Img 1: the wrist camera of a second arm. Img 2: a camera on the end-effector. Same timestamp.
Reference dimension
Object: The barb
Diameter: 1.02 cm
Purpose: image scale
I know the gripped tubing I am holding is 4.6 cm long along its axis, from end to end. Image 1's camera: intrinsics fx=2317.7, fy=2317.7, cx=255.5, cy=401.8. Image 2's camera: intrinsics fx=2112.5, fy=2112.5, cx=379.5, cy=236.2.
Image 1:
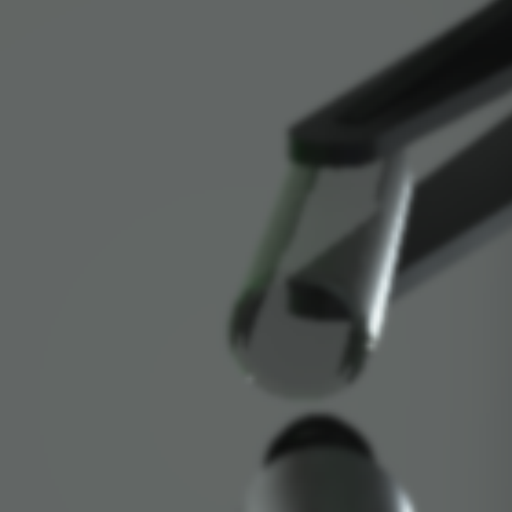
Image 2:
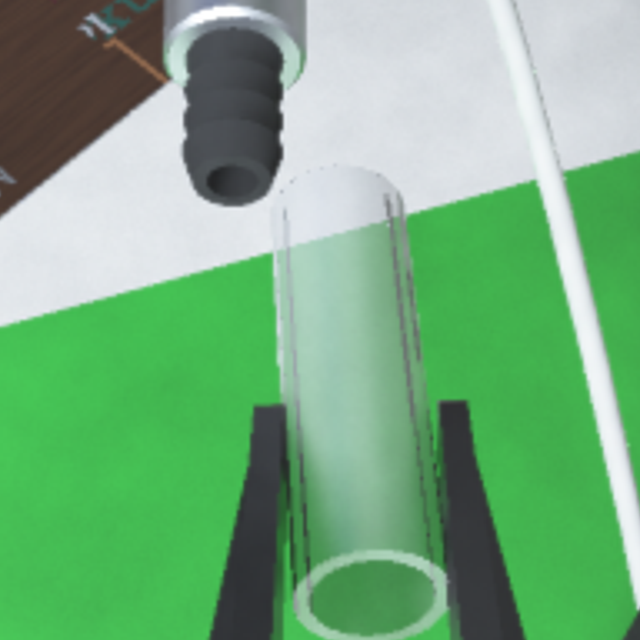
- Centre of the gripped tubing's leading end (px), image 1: [299, 336]
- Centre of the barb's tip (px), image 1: [318, 453]
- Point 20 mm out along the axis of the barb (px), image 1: [313, 376]
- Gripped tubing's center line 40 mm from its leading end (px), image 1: [344, 193]
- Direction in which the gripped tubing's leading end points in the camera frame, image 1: [-0.14, 0.40, -0.90]
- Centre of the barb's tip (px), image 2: [232, 181]
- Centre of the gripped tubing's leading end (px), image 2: [337, 212]
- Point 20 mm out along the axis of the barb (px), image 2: [228, 350]
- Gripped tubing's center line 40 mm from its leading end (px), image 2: [367, 541]
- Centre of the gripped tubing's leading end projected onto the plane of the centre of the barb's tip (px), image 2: [337, 190]
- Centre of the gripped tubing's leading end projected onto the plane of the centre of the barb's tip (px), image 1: [300, 346]

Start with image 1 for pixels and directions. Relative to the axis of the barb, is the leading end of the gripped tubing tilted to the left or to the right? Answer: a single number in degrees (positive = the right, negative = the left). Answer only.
-8

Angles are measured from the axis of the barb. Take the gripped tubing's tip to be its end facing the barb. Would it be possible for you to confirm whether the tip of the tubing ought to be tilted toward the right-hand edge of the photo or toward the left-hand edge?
It ought to be tilted toward the right-hand edge.

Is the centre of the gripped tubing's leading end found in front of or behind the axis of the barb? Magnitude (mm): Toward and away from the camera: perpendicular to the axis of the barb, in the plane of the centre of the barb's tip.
In front, 10.4 mm

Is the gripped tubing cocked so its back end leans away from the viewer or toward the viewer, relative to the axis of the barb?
Toward

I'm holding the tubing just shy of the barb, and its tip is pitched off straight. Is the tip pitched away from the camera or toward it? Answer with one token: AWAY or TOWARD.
AWAY

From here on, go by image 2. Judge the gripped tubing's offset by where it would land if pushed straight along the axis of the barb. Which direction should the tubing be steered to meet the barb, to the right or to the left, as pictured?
It should be steered to the left.

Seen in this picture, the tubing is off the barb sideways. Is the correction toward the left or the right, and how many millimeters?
Toward the left, 10.3 mm
